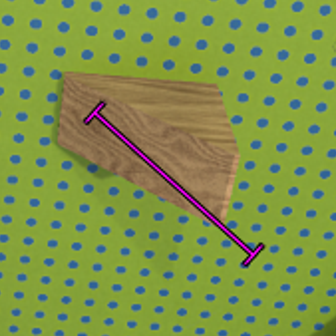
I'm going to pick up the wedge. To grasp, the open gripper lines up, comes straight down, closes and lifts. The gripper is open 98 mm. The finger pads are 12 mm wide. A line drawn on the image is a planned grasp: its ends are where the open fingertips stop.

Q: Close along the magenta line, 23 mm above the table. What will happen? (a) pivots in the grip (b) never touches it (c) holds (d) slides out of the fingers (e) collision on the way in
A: d
